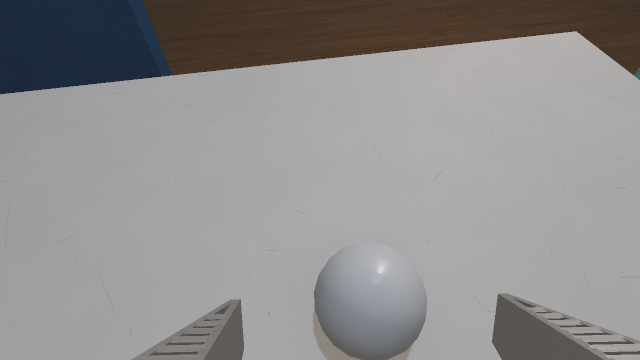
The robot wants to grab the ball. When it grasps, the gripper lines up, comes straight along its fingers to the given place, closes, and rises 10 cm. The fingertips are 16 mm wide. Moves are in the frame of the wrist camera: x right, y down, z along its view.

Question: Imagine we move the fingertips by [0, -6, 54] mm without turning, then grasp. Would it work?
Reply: No

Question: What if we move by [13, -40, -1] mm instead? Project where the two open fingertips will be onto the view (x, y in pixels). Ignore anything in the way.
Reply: [289, 182] and [542, 178]

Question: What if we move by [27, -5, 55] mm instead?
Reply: [330, 259] and [487, 256]

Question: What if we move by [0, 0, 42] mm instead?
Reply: [266, 279] and [440, 275]
